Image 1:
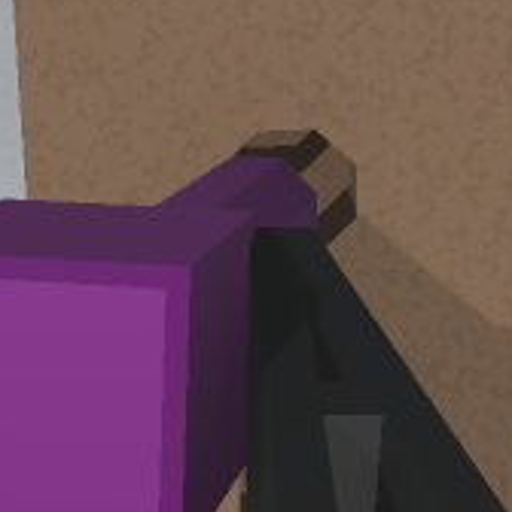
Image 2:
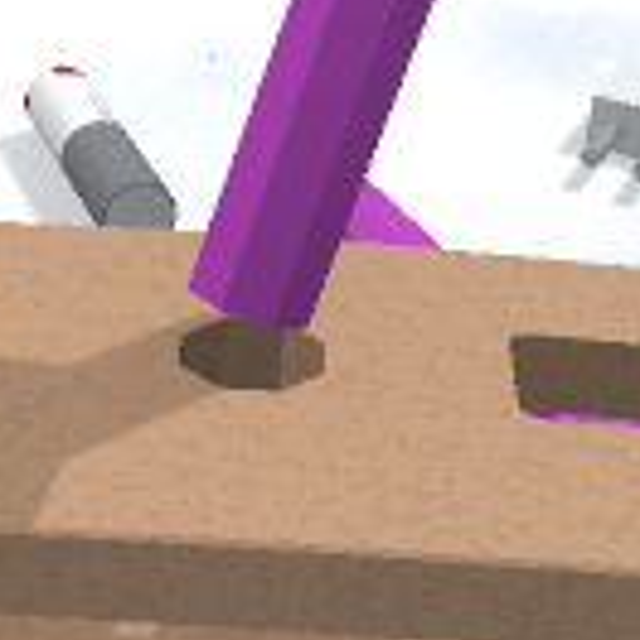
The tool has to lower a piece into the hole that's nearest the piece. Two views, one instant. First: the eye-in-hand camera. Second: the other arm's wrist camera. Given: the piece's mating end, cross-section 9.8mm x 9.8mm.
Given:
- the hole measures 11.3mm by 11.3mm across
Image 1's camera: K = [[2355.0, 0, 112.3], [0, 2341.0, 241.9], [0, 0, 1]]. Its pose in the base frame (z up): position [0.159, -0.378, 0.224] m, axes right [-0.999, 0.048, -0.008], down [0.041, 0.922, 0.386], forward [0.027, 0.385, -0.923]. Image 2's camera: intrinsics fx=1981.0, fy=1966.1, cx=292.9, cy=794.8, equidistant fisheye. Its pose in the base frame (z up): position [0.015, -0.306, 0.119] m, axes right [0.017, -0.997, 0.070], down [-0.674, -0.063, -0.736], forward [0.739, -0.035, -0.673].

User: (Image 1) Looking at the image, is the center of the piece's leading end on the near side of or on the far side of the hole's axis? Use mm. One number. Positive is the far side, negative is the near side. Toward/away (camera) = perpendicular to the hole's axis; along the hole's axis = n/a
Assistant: +0.2
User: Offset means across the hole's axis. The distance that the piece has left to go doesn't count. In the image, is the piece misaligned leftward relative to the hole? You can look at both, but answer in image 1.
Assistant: Yes
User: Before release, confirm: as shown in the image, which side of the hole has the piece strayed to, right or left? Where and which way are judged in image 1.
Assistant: Left
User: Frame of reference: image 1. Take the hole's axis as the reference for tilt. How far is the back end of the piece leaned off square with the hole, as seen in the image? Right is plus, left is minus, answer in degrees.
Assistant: -8°
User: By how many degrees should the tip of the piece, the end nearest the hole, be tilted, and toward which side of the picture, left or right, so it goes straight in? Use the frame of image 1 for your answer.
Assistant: 8° to the left
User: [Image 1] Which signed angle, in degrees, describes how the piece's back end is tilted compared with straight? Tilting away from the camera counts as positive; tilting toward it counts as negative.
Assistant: -17°
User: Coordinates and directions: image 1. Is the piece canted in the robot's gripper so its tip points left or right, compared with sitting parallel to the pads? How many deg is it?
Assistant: right, 11°
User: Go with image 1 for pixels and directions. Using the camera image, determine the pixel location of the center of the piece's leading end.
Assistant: (256, 216)
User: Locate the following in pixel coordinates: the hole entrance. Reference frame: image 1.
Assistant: (287, 194)
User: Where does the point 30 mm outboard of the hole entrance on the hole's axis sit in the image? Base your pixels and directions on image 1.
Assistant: (312, 348)
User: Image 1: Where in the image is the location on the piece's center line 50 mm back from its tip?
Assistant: (144, 313)
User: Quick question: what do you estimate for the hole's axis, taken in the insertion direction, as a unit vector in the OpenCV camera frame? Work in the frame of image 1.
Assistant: [0.01, -0.39, 0.92]
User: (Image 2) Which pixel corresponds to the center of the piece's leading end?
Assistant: (249, 301)
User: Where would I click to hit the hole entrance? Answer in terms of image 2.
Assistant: (252, 353)
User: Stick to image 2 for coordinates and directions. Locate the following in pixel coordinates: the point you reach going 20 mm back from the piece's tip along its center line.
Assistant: (335, 67)
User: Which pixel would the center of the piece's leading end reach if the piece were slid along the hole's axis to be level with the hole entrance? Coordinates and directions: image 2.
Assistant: (246, 336)
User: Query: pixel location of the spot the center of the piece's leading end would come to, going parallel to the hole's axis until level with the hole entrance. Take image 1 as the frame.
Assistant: (254, 201)
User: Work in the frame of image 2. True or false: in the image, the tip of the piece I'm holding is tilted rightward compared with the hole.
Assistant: False
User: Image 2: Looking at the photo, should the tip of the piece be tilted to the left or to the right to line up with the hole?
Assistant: To the right.
